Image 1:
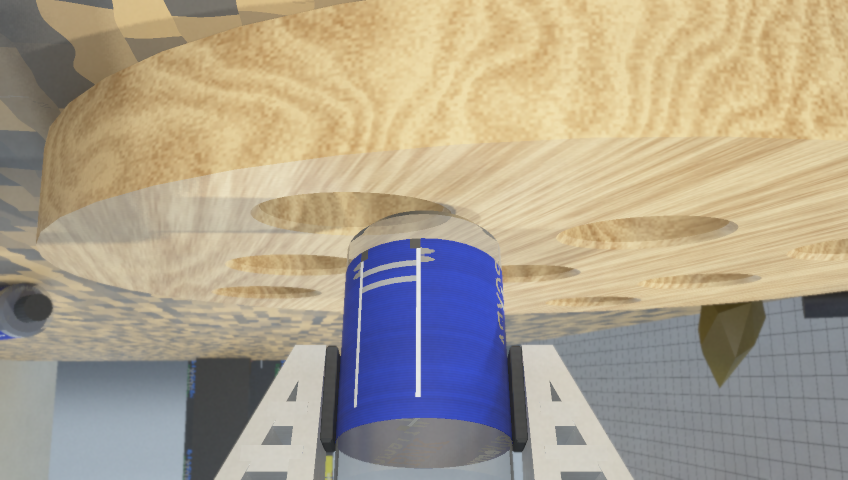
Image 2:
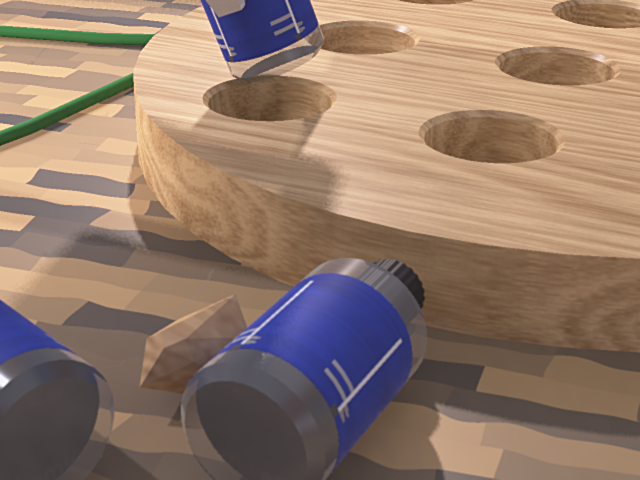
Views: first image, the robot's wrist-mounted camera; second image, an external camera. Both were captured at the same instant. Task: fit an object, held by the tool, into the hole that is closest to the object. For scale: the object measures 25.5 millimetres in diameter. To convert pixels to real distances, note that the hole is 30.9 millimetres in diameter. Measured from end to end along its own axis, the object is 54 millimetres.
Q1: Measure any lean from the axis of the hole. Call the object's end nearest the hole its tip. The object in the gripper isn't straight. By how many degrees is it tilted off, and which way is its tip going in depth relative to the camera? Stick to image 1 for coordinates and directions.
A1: 20.5°, tip away from the camera
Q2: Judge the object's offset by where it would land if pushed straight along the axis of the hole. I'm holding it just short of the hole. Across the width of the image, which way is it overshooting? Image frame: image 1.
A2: To the right.
